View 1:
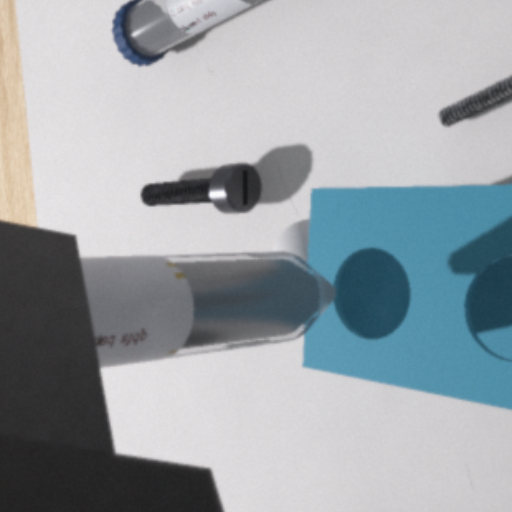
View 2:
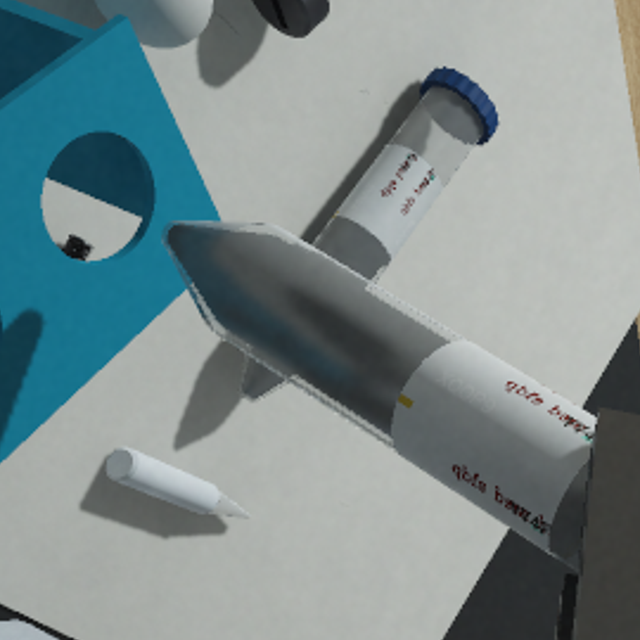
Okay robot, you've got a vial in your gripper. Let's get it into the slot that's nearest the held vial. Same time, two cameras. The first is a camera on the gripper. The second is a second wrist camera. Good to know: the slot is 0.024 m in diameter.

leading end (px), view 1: (326, 293)
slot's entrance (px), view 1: (370, 293)
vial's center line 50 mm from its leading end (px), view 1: (195, 304)
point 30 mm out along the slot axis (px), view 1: (287, 300)
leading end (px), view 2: (175, 234)
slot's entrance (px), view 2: (101, 199)
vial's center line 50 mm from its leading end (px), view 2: (380, 364)
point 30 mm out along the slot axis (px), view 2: (232, 255)
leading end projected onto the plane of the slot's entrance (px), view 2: (104, 204)
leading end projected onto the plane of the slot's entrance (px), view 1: (370, 289)

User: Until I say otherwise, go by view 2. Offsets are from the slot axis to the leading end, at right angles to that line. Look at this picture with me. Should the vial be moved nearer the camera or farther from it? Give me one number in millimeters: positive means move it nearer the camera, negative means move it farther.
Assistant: +1.0 mm

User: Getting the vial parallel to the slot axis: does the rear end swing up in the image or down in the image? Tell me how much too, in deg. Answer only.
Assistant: up, 7.6°

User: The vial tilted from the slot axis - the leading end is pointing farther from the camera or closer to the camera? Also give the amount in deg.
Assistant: farther, 3.8°

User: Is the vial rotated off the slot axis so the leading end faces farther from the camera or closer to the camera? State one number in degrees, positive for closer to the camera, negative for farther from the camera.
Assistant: -3.8
